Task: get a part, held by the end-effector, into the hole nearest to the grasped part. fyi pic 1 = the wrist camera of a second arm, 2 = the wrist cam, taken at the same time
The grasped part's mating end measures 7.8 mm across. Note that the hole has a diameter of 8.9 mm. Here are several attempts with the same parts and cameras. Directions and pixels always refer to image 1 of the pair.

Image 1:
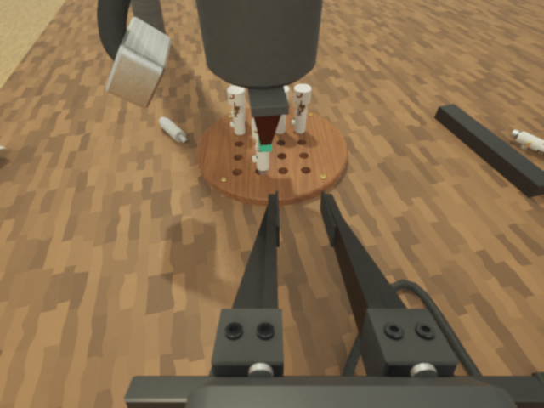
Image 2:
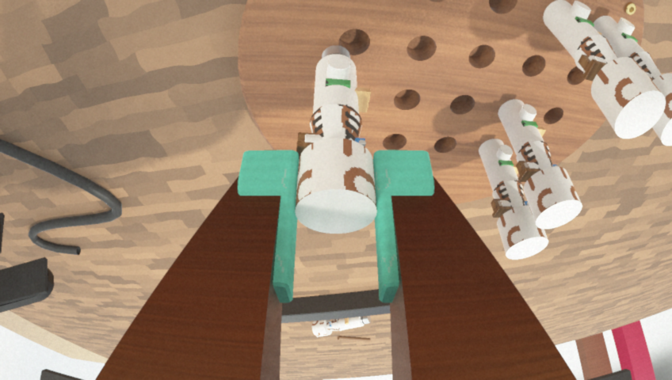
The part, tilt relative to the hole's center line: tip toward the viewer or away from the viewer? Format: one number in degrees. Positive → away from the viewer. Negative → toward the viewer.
+3
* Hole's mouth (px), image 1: [260, 171]
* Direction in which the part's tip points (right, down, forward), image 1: [0.00, 0.63, 0.78]

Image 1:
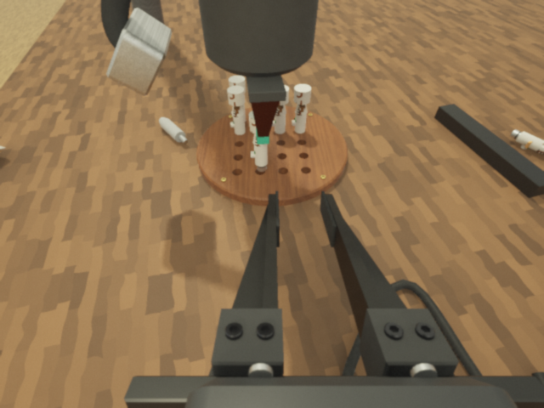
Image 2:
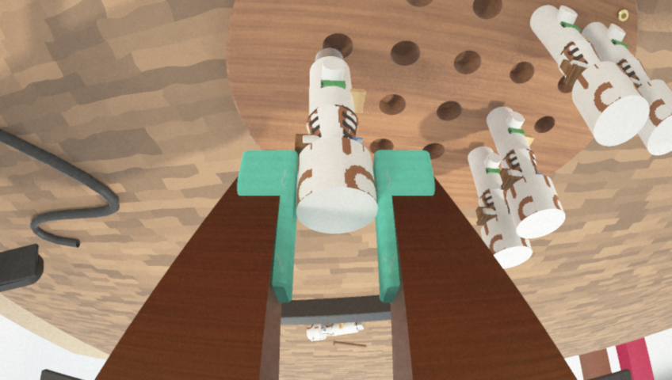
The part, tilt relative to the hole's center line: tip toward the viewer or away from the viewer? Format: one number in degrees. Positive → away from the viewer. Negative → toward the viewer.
-2
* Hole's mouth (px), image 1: [260, 171]
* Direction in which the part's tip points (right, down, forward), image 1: [0.01, 0.70, 0.72]

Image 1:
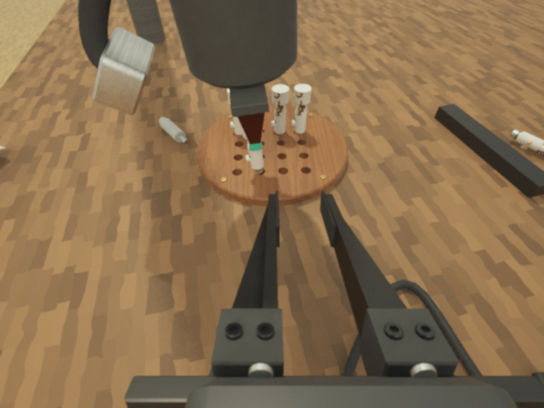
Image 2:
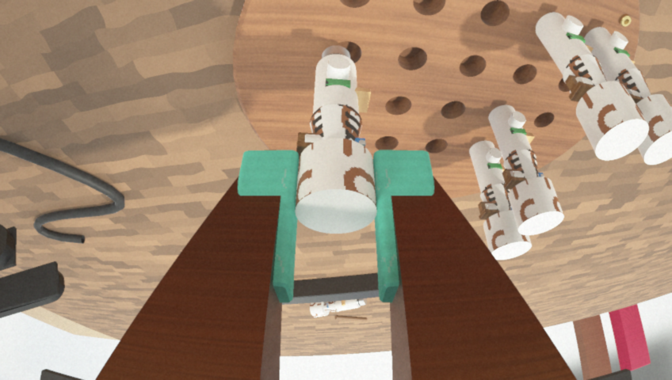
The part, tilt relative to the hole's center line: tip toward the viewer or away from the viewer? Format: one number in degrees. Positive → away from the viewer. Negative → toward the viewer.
+2
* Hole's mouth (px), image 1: [260, 171]
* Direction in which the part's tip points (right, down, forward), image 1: [0.07, 0.63, 0.78]

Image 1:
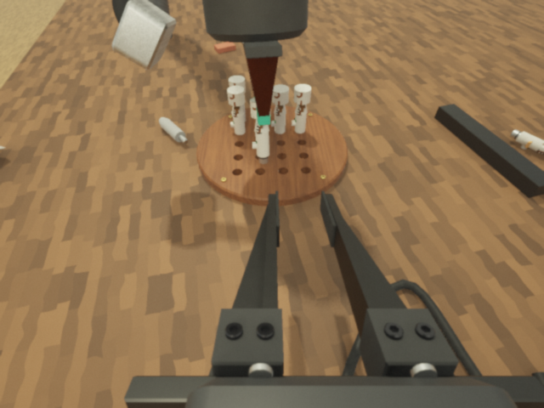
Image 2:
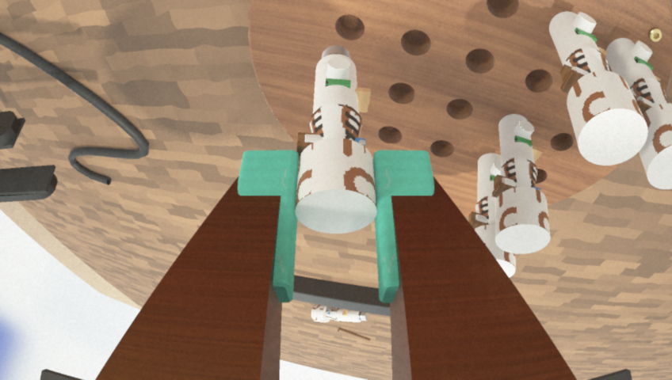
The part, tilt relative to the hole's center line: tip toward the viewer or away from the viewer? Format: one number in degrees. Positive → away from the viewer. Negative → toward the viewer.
-14
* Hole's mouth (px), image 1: [260, 171]
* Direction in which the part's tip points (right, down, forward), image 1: [0.04, 0.82, 0.57]
